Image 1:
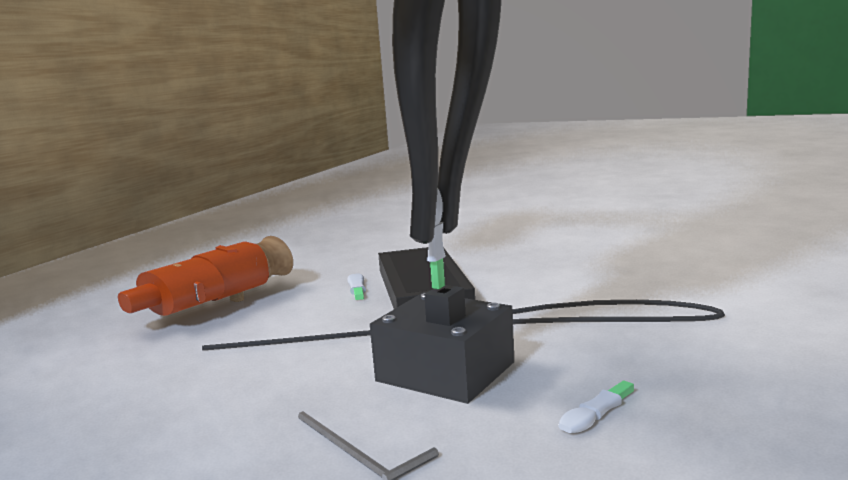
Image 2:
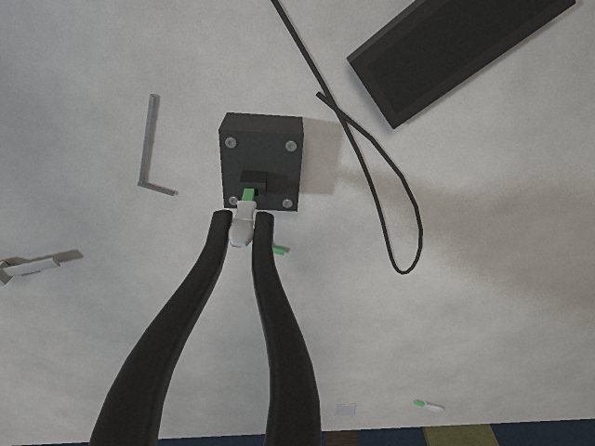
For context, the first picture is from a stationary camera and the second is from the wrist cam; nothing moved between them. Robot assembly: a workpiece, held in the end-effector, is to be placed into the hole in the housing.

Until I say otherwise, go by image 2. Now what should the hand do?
Shift the workpiece 2 mm right and 1 mm to the far side. Then push it straight in.

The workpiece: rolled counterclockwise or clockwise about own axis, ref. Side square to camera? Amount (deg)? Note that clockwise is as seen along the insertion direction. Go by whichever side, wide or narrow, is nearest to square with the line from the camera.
Hard to tell from this view: probably between 0 degrees and 28 degrees counterclockwise. I'd look again from closer, or from another side.
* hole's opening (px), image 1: (444, 290)
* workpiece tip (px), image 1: (438, 286)
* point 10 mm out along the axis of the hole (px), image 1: (442, 265)
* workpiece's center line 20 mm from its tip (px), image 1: (435, 236)
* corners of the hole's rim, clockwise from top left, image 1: (436, 292), (443, 288), (452, 289), (444, 293)
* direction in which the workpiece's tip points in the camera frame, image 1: [0.07, 0.96, 0.26]
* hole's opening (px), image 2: (252, 192)
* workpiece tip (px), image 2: (249, 191)
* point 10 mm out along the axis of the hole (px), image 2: (250, 204)
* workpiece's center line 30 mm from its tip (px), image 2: (241, 231)
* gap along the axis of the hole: 2 mm
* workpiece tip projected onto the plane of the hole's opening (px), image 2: (249, 189)
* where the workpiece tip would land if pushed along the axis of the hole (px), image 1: (438, 291)

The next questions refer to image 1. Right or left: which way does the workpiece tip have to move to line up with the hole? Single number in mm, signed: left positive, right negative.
-2

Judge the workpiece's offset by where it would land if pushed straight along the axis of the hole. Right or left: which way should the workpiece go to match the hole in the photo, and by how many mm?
Right, 2 mm
